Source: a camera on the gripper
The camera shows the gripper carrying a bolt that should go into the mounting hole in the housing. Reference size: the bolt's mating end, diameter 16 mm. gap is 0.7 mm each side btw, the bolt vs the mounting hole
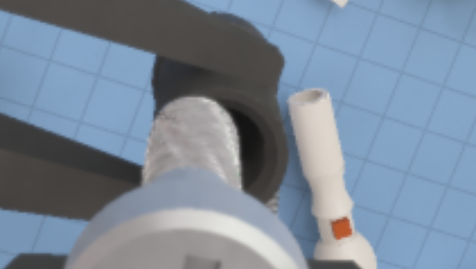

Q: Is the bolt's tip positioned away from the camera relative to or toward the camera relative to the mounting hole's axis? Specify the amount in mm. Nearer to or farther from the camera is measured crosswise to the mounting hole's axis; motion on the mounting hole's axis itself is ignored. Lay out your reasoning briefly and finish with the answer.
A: Tip at [193, 137], mounting hole at [218, 155]
Gap along the axis ≈ 2.8 mm
Pushed straight in, it lands at [193, 133]
Its miss has a component of 23.1 px toward the camera
Scale that way ≈ 5.32 px/mm
Offset = 23.1 / 5.32 = 4.3 mm
=> Toward, 4.3 mm
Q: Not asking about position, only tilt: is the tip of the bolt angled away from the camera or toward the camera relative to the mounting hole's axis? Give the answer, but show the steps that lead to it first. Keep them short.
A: If it were straight, the bolt would be seen about 17° from end-on
It's seen about 16° from end-on
Its tail end leans 17 - 16 = 1° toward the camera, so its tip points away from the camera
=> Away
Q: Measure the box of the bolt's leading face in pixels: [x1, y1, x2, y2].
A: [152, 98, 233, 176]
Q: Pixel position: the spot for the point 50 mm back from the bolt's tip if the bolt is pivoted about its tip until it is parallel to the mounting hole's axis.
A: [191, 245]
